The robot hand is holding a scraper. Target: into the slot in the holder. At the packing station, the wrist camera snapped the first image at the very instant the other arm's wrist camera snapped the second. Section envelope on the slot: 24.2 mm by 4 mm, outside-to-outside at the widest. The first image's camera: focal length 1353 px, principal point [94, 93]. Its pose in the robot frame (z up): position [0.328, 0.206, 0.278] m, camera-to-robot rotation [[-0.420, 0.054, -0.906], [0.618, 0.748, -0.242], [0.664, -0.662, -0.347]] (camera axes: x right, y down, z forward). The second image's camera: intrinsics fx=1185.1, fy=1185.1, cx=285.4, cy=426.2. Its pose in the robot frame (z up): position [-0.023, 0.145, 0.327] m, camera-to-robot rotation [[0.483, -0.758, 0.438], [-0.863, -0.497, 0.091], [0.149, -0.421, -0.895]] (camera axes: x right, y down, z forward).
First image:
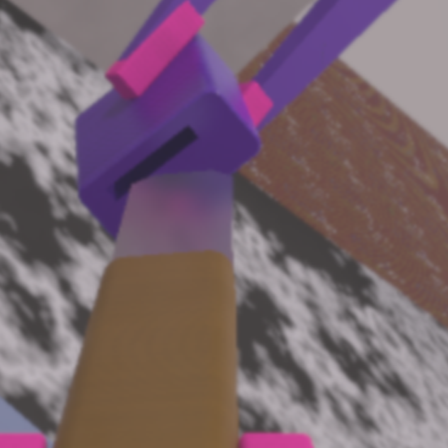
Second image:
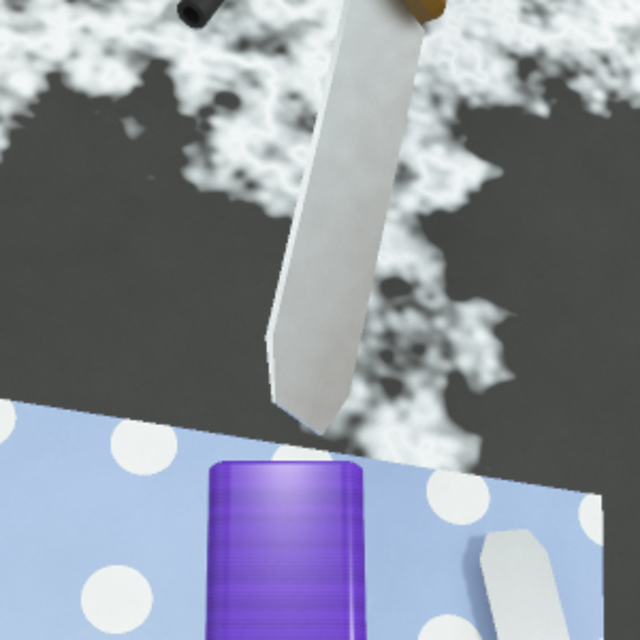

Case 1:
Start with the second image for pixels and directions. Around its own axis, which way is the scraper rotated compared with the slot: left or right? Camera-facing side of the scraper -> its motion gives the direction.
left
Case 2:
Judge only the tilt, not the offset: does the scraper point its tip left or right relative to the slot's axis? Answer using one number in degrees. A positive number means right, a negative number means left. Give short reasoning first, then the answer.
Tip at [298, 419]
50 mm back along its center line: [363, 118]
If it were straight, that would be at [297, 113]
The difference has a component of 66.8 px right
At about 6.45 px/mm, that's 66.8 / 6.45 = 10.4 mm
Its back end leans asin(10.4 / 50) = 12° that way, so its tip points left
Final answer: -12
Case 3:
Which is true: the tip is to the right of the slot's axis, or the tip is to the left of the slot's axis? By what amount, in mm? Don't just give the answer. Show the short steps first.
Tip at [298, 419], slot at [314, 502]
Gap along the axis ≈ 10.8 mm
Pushed straight in, it lands at [298, 492]
Its miss has a component of 15.9 px left
Scale that way ≈ 7.04 px/mm
Offset = 15.9 / 7.04 = 2.3 mm
Final answer: left, 2.3 mm
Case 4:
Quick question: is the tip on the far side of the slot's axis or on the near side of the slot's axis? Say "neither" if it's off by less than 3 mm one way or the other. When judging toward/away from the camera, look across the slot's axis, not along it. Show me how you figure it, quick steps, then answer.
The second image: tip at [298, 419], slot at [314, 502]
The first image: tip at [183, 174], slot at [151, 163]
Let g be the gap along the axis, d the offset away from the second image's camera, and s the offset to the right in the second image
s ≈ -2.3 mm
In the second image it looks 11.9 mm out along the axis: 0.97 g - 0.24 d = 11.9
In the first image it looks 6.3 mm across the axis (right is positive): -0.89 d - 0.46 s = 6.3
Solving: g = 10.8 mm, d = -5.9 mm
Final answer: near side
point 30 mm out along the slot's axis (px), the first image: [162, 220]
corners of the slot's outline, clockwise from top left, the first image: [105, 189], [188, 124], [199, 137], [116, 201]
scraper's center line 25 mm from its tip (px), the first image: [179, 203]
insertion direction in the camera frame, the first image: [-0.03, -0.34, 0.94]
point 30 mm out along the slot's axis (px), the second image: [312, 311]
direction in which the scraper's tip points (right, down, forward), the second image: [-0.21, 0.93, -0.30]
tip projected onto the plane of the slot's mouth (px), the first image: [178, 155]
